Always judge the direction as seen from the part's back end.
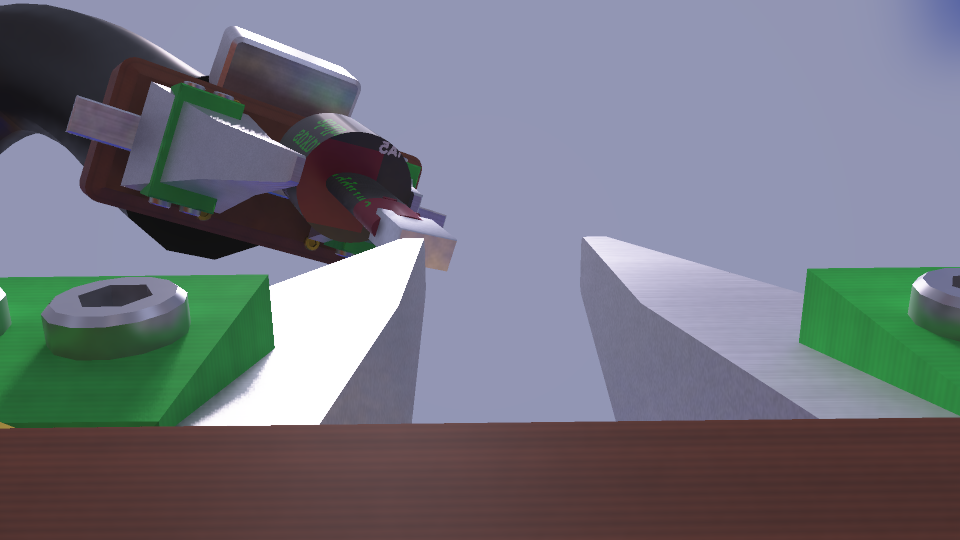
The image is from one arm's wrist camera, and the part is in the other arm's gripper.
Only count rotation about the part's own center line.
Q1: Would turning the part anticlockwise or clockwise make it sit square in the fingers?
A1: anticlockwise
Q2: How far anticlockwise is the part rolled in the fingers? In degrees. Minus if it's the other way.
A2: -5
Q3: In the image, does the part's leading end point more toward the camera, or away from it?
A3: toward
